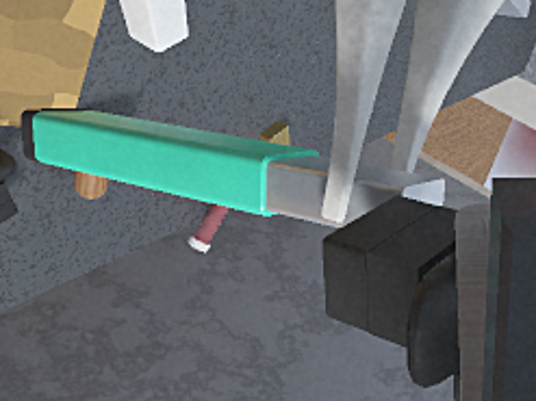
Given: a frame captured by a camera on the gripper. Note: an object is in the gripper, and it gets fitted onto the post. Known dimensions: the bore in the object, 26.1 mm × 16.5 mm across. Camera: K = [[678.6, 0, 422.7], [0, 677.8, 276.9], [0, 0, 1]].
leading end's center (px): (363, 253)
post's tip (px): (422, 209)
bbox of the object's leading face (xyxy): [320, 193, 399, 319]
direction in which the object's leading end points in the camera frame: [-0.85, -0.27, 0.45]
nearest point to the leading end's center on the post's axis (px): (431, 211)
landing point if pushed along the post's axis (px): (354, 251)
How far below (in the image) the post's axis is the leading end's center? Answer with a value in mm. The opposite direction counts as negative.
+13.9
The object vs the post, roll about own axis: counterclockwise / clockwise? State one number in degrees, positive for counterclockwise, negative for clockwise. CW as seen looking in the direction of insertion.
+12.3
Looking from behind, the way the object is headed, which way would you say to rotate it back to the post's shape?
Clockwise.
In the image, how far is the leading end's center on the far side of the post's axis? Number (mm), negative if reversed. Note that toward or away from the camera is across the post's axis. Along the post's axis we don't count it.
-29.8
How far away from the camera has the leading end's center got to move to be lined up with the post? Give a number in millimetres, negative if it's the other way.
+29.8
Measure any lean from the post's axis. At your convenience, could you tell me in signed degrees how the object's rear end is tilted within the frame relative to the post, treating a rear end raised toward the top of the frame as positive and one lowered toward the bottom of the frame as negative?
-3.0°
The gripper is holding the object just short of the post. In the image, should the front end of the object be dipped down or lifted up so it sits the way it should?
down
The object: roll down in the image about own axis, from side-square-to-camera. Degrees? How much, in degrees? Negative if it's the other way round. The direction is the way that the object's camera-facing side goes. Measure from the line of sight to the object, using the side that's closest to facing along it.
+33.1
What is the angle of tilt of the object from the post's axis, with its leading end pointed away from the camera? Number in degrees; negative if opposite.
+1.5
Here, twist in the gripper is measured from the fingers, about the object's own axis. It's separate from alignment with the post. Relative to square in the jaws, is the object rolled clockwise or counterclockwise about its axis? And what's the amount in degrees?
0.0 degrees
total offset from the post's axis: 32.9 mm
